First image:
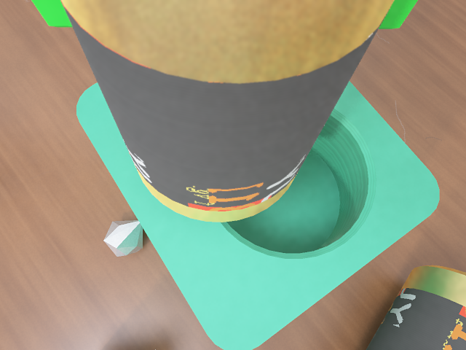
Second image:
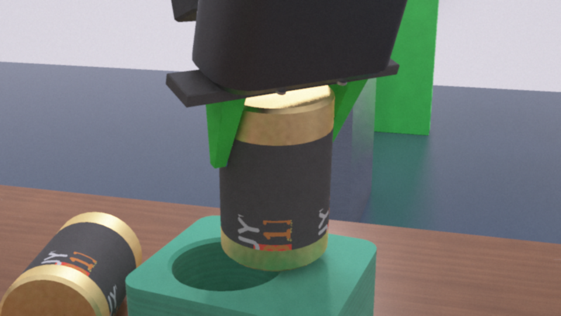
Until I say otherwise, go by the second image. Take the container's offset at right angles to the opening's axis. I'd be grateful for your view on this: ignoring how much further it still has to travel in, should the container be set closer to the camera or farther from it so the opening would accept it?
closer
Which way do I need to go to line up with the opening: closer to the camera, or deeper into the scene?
Closer to the camera.
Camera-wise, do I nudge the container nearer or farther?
nearer
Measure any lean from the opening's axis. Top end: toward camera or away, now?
toward
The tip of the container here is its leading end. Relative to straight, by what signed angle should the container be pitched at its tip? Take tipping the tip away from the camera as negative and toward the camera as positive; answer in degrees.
+6°
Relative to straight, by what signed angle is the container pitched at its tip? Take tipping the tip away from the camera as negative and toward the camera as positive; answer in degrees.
-6°
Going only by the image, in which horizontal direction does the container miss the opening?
Rightward
